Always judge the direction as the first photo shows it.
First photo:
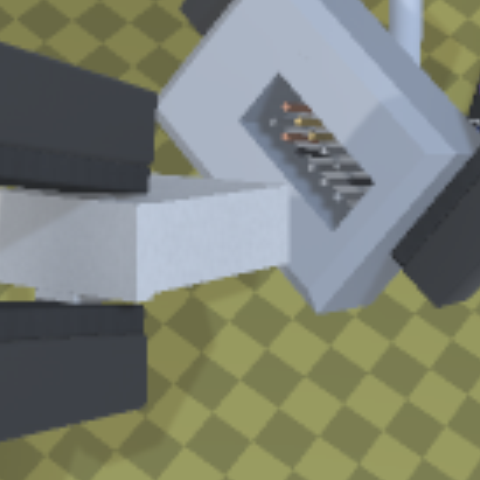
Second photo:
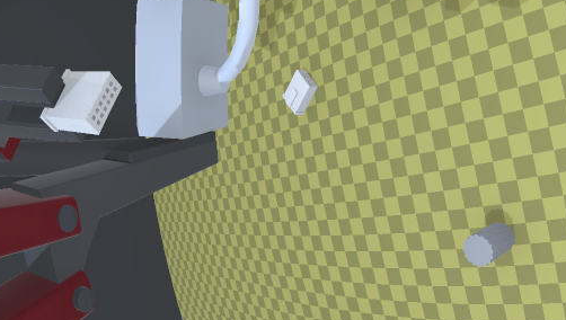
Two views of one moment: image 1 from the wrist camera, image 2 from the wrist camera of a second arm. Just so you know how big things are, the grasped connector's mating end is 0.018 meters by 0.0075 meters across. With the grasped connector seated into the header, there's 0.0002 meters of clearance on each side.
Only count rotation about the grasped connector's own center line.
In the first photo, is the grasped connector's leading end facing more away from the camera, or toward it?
Away
